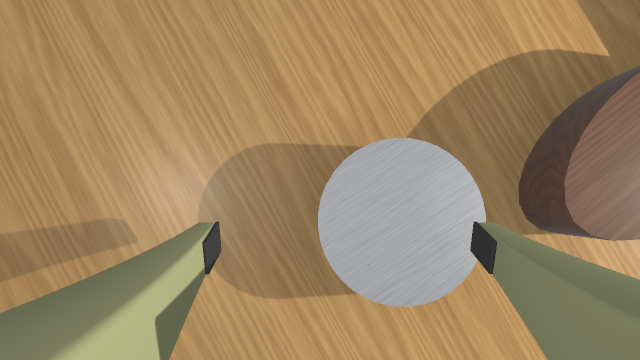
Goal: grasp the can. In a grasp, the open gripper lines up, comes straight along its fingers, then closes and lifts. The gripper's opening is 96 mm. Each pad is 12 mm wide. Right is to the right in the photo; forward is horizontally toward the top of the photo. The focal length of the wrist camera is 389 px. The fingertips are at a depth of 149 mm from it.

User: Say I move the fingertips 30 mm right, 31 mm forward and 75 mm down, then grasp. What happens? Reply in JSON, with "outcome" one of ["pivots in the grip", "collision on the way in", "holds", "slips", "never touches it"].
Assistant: {"outcome": "holds"}

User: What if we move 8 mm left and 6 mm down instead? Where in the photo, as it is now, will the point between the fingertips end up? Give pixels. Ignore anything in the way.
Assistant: (325, 234)

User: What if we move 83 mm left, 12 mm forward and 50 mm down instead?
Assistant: (177, 204)

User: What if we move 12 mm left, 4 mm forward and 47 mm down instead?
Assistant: (315, 220)

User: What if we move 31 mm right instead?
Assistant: (428, 236)
